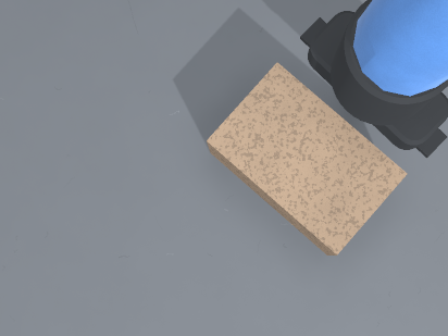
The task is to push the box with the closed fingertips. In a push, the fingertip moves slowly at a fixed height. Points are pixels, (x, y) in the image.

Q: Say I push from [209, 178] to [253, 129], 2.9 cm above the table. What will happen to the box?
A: It slides, and turns clockwise by about 25° (seen from above).
